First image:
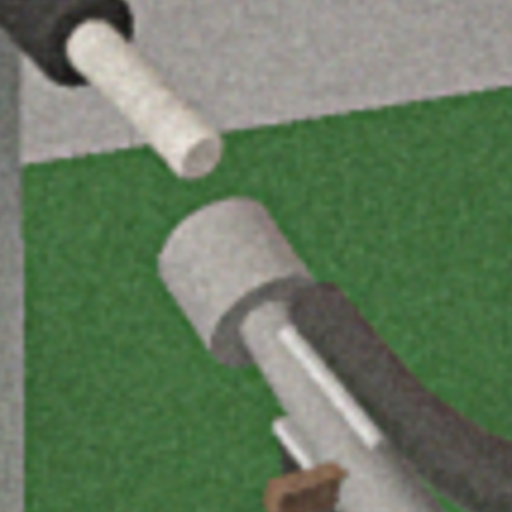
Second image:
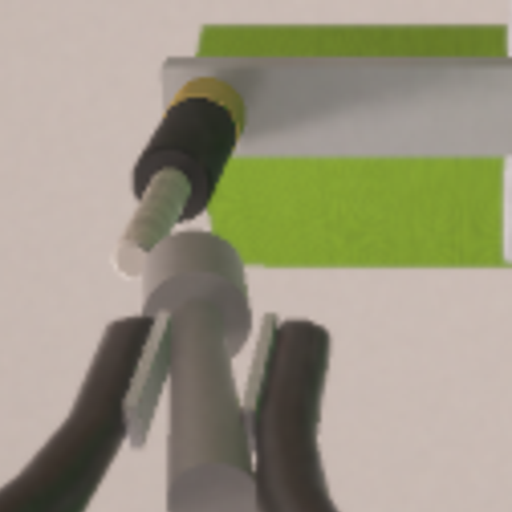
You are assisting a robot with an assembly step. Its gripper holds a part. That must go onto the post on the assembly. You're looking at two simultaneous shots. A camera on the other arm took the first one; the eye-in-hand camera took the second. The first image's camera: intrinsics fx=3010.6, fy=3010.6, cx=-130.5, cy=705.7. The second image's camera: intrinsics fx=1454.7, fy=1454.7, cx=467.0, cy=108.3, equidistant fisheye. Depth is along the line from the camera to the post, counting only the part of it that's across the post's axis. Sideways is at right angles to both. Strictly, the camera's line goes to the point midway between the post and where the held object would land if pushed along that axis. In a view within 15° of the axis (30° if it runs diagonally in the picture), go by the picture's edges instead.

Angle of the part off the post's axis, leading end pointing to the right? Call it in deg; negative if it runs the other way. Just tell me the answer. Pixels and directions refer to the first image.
7
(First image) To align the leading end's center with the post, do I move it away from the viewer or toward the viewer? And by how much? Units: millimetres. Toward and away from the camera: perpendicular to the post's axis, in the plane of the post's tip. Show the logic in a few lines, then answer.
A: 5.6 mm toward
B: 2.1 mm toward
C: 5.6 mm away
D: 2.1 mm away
The first image: leading end at (212, 242), post at (201, 157)
The second image: leading end at (193, 276), post at (132, 261)
Let g be the gap along the axis, d the offset away from the first image's camera, and s the offset to the right in the first image
s ≈ -4.6 mm
In the first image it looks 6.2 mm out along the axis: 0.69 g + 0.73 d + 0.01 s = 6.2
In the second image it looks -1.5 mm out along the axis: 0.46 g - 0.81 d - 0.36 s = -1.5
Solving: g = 3.1 mm, d = 5.6 mm
Answer: A
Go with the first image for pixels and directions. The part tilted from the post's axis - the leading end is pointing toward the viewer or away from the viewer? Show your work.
If it were straight, the part would be seen about 45° from end-on
It's seen about 54° from end-on
Its back end leans 54 - 45 = 9° away from the viewer, so its leading end points toward the viewer
Answer: Toward
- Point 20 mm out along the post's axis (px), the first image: (312, 271)
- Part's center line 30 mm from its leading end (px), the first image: (369, 475)
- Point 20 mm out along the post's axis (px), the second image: (90, 346)
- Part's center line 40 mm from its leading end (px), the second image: (211, 481)
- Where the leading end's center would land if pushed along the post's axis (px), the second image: (197, 264)
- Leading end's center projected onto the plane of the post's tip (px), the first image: (196, 225)
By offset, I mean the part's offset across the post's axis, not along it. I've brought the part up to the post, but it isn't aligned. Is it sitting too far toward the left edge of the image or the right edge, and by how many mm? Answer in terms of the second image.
The right edge, 6.6 mm
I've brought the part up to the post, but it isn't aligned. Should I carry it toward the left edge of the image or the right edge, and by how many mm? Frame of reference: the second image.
The left edge, 6.6 mm
